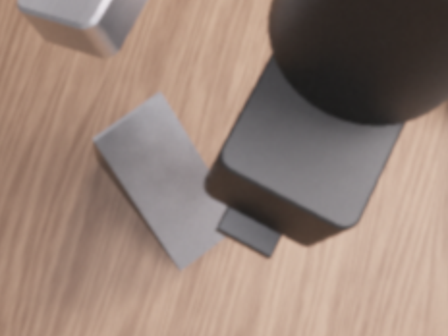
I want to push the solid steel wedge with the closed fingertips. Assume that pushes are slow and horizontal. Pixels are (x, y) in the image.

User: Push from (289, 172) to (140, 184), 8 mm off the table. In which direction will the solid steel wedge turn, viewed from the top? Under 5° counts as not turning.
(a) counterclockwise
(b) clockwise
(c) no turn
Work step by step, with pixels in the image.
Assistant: In the image, it goes mostly left.
The center of mass is at (156, 169).
The push's line passes below the center of mass.
Pushing left, below the center of mass, turns it clockwise.
Answer: b
